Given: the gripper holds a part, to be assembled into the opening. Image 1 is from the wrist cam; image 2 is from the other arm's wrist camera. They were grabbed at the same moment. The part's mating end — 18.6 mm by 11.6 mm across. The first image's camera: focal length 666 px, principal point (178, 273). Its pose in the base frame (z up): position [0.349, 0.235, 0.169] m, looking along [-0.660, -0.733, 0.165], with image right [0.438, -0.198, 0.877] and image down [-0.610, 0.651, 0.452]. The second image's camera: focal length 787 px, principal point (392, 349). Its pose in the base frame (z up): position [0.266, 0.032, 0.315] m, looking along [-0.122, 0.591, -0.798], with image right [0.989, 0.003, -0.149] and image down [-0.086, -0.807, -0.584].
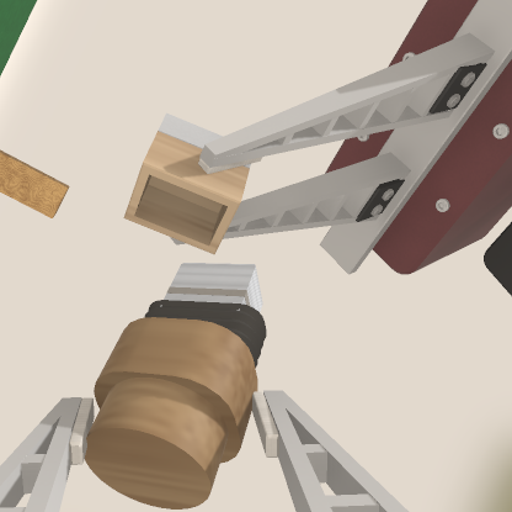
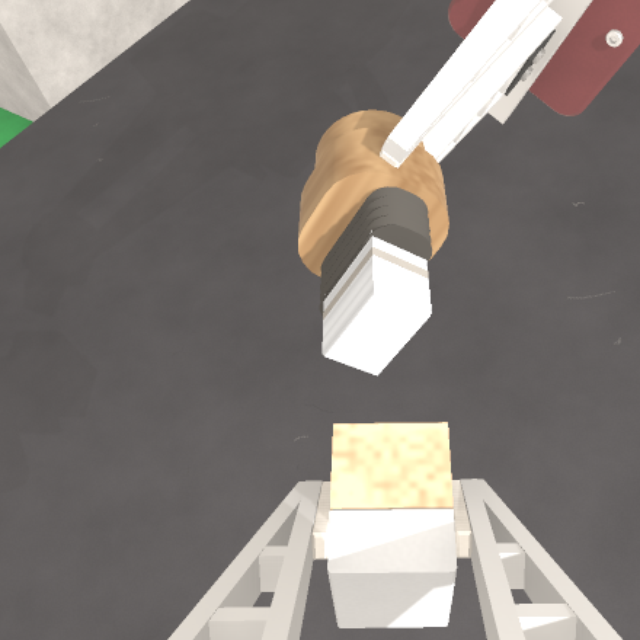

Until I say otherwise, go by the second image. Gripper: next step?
Swing the part's tail end 5° toward the camera, pivoting on its tip. Roll it 32° clockwise, as seen from its tail end. Move the part 3 mm right and 16 mm away from the camera. Then guide it straight in.
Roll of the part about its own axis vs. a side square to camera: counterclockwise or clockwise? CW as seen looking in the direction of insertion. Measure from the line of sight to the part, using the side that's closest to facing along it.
Counterclockwise
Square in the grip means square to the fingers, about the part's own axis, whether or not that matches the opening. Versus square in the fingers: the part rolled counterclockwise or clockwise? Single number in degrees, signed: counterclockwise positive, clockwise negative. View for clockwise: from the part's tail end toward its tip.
+13
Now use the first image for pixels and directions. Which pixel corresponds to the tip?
(223, 281)
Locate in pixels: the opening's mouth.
(180, 211)
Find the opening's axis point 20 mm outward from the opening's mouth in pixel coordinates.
(161, 261)
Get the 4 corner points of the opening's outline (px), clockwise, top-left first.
(149, 174), (228, 206), (209, 245), (134, 215)
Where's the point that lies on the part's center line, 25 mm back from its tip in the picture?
(192, 355)
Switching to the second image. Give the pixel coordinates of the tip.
(375, 337)
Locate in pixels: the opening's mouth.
(391, 459)
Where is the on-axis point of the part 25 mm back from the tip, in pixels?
(373, 245)
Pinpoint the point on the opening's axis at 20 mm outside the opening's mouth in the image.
(390, 369)
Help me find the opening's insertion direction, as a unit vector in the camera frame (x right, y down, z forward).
[0.01, 0.80, -0.60]
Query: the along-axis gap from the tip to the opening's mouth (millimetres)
16 mm
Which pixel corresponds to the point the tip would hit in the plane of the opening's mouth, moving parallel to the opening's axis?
(375, 412)
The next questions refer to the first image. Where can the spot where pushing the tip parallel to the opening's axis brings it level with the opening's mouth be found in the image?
(233, 241)
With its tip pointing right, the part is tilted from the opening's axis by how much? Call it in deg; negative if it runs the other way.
+6
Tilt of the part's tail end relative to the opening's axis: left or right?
Left
